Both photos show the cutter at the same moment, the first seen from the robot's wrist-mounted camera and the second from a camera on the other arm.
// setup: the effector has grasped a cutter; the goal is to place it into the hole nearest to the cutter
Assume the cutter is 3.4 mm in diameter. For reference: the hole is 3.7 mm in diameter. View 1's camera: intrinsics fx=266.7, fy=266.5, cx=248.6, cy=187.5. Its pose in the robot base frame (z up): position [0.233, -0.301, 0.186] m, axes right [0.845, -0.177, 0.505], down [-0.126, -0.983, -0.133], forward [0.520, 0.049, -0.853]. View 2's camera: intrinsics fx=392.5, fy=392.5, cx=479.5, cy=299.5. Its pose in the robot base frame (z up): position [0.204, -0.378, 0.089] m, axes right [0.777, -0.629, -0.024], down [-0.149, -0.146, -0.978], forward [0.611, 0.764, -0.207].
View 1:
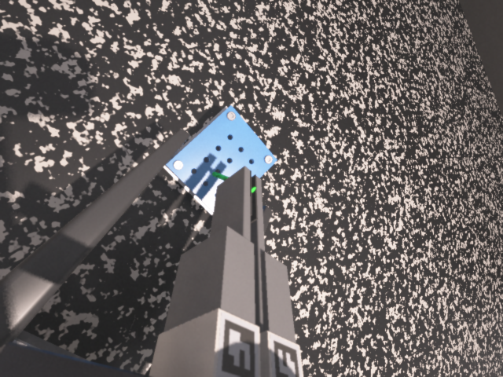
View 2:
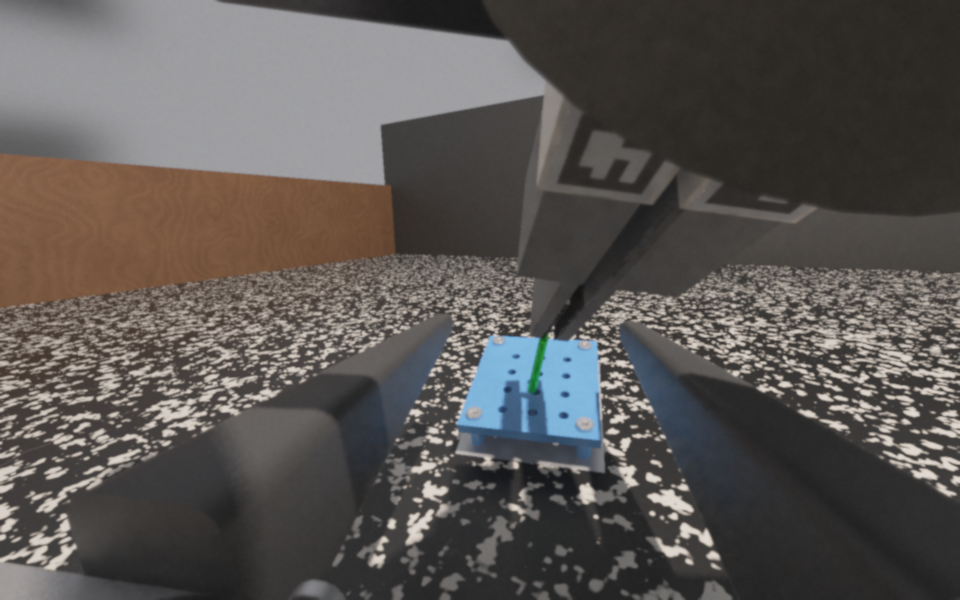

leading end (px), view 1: (214, 174)
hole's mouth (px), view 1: (217, 171)
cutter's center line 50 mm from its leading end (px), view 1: (249, 188)
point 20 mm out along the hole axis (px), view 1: (225, 172)
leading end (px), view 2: (531, 391)
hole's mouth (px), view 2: (535, 391)
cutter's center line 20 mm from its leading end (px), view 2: (541, 349)
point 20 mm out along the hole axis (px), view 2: (534, 350)
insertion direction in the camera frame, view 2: [0.09, 0.88, 0.46]
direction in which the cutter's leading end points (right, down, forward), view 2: [-0.12, 0.87, 0.48]
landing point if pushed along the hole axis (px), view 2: (531, 396)
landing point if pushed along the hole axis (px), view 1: (213, 173)
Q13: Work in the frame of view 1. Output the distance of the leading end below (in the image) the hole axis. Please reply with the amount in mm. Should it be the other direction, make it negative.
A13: 1.3
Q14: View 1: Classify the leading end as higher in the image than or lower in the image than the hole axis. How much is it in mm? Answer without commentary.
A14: lower, 1.3 mm
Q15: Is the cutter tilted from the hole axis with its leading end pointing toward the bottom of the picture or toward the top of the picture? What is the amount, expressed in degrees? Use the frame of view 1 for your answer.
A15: up, 7.6 degrees
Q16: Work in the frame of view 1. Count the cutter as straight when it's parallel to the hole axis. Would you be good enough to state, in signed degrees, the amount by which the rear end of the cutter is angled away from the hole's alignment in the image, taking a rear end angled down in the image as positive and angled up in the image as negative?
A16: +7.6°
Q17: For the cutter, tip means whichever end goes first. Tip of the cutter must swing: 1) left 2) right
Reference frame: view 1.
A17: 2
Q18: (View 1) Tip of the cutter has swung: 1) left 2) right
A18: 1
